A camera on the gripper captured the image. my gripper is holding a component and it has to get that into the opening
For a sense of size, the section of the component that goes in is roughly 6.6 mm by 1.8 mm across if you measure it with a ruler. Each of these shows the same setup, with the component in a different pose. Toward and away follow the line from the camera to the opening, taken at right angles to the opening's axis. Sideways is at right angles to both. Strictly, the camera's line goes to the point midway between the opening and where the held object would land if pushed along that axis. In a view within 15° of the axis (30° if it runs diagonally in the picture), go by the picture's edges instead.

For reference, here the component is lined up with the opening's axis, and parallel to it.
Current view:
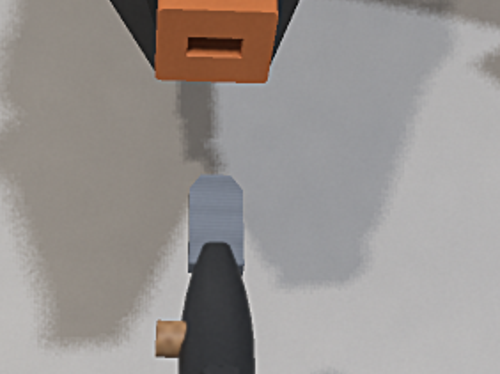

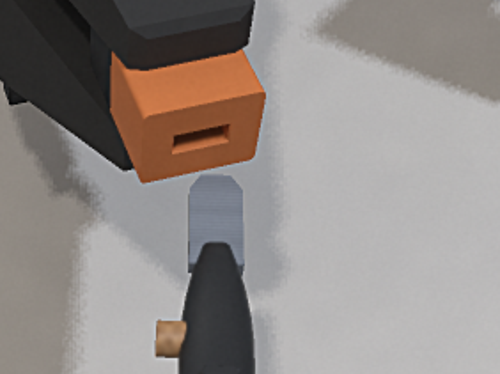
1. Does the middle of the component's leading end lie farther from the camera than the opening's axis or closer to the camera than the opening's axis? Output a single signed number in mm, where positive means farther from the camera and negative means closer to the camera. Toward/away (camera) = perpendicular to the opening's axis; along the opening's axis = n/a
1

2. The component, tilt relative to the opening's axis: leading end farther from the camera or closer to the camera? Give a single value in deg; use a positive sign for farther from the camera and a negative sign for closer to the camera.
10
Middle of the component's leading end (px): (215, 177)
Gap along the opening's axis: 6 mm

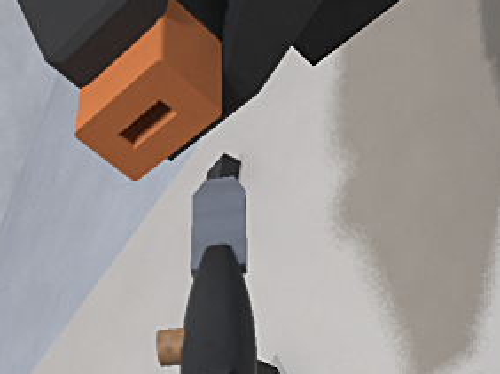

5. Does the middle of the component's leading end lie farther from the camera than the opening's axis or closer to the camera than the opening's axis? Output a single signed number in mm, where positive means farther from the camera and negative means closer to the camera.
4

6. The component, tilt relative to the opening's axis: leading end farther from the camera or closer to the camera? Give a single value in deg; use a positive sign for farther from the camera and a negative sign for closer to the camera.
0
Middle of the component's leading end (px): (219, 181)
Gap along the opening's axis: 6 mm

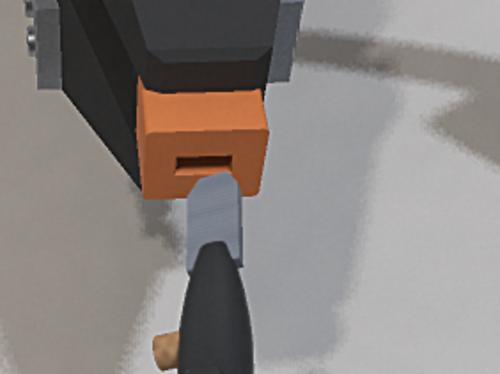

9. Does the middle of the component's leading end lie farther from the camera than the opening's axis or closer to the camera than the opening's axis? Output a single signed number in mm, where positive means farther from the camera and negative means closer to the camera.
-4

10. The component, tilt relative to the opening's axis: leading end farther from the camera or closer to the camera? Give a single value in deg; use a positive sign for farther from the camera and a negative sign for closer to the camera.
-1
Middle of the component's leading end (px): (214, 177)
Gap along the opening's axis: 7 mm

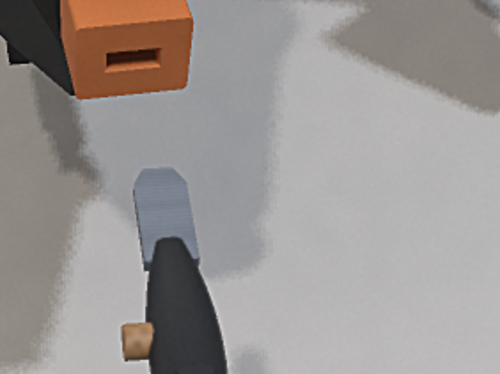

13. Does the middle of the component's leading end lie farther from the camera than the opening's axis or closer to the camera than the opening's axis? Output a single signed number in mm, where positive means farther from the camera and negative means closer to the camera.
-2

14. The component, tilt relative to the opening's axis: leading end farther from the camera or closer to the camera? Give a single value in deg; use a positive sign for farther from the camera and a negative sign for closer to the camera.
-1
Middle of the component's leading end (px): (156, 170)
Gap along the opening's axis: 23 mm

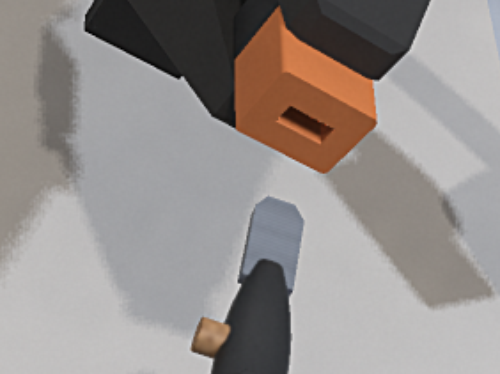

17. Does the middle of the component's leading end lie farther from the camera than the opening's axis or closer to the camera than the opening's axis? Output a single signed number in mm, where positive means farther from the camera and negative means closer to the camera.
-2

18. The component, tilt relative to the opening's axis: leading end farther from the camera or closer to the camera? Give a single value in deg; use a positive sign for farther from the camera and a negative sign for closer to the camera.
7
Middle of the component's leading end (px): (280, 203)
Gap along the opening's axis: 15 mm

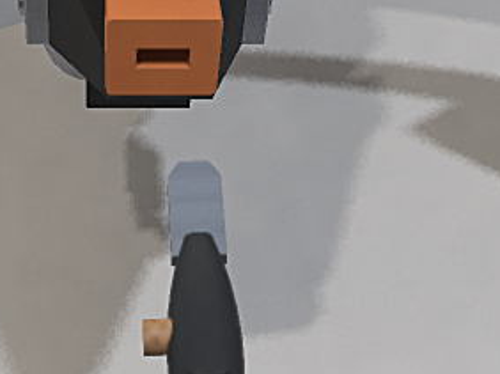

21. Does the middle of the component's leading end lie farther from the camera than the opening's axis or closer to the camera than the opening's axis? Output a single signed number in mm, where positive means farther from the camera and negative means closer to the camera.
-1

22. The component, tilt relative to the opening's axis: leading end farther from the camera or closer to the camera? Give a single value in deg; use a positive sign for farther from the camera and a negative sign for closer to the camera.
-10
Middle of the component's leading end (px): (193, 163)
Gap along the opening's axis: 28 mm
